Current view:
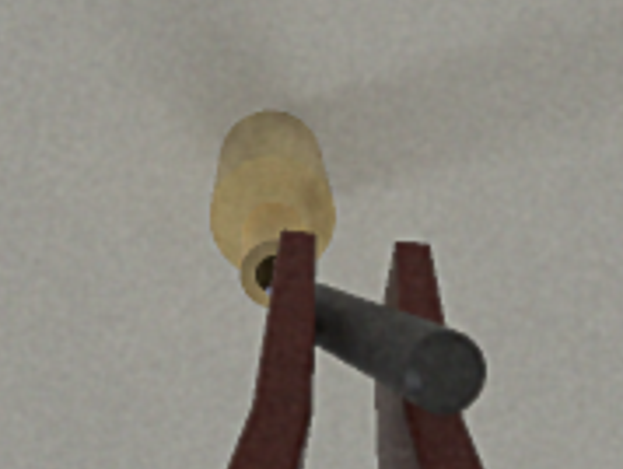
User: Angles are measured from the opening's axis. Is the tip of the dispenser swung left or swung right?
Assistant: It's swung left.

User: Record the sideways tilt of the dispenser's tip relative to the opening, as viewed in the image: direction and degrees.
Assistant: Left, 9.7°

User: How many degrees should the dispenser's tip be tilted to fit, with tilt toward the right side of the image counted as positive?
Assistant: 9.7°

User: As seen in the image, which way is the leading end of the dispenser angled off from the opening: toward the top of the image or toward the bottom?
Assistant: bottom

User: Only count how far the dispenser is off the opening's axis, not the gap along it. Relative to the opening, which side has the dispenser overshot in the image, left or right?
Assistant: Left

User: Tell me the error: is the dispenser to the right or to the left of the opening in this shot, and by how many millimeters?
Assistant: To the left, 1.2 millimeters

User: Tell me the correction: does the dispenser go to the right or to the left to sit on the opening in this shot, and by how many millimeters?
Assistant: To the right, 1.2 millimeters

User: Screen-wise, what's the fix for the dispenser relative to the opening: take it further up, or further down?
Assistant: Take it further down on the screen.

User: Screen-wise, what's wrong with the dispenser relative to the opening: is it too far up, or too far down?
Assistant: It's too far up on the screen.
